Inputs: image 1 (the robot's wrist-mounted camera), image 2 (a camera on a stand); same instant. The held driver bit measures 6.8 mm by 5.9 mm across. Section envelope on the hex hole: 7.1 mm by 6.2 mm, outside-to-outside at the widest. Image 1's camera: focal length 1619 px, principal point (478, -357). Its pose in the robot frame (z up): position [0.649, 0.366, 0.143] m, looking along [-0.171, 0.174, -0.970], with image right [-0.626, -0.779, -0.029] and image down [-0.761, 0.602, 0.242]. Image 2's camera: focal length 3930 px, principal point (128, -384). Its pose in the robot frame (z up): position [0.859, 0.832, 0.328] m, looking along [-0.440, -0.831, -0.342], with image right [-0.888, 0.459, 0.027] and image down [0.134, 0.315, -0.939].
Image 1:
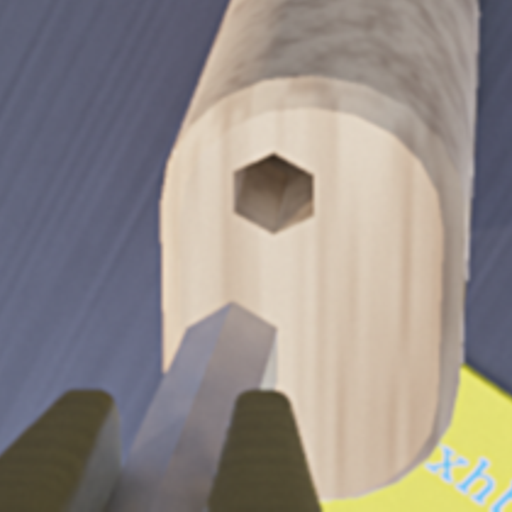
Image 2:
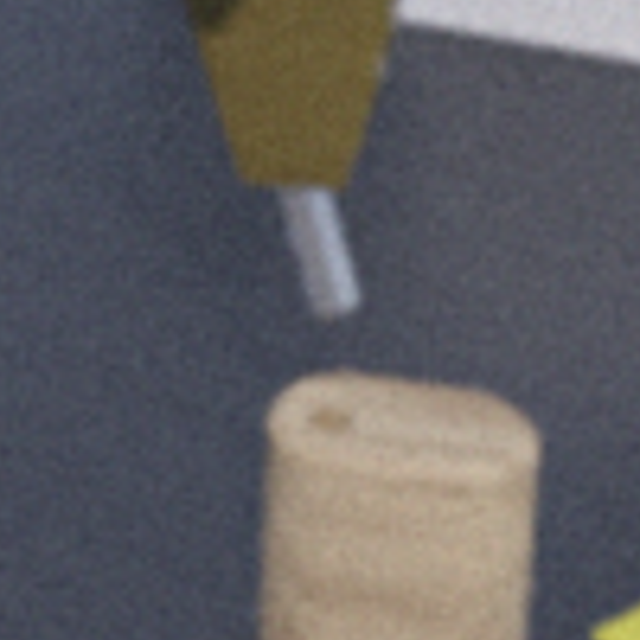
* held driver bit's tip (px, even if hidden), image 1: (232, 352)
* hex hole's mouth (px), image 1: (273, 193)
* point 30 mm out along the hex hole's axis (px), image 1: (194, 492)
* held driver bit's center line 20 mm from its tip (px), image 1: (182, 492)
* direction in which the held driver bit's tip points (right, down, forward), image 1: [-0.02, 0.07, 1.00]
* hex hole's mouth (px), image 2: (329, 419)
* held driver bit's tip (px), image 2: (335, 306)
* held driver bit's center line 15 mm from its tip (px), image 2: (307, 209)
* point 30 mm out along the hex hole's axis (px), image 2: (339, 230)
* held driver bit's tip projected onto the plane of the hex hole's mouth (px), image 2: (329, 419)
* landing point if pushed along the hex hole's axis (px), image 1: (274, 193)
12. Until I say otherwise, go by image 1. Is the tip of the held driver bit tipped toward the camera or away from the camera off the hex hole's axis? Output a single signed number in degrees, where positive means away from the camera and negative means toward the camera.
18
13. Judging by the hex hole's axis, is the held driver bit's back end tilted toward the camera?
yes
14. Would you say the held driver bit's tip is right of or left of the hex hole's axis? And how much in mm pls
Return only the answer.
right, 0.1 mm
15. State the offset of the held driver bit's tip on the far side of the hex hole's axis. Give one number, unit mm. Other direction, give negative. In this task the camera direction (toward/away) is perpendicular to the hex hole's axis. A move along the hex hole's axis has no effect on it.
0.0
